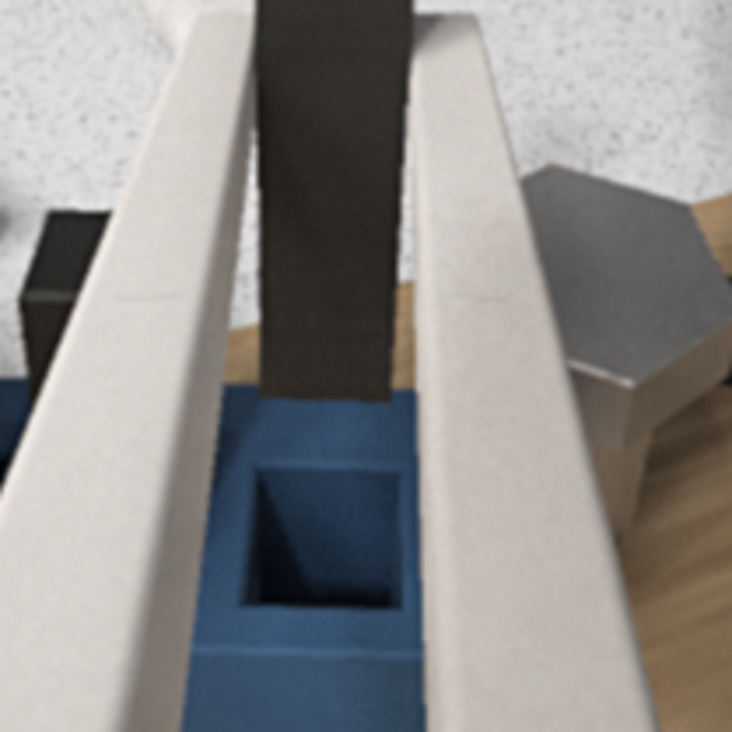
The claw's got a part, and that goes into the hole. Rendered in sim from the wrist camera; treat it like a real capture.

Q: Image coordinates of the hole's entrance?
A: x=326, y=530

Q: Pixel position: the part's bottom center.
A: x=328, y=353

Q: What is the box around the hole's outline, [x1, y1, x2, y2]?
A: [243, 463, 403, 605]

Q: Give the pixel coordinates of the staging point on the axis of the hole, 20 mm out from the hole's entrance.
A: x=330, y=423

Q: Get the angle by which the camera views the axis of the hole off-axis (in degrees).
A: 35 degrees

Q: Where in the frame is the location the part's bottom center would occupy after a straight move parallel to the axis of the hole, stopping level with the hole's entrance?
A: x=321, y=559

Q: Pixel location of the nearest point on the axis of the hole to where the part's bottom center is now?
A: x=334, y=325

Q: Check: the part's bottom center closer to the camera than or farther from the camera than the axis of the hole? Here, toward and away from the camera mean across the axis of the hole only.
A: Closer

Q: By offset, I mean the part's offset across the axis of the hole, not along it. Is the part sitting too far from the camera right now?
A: No
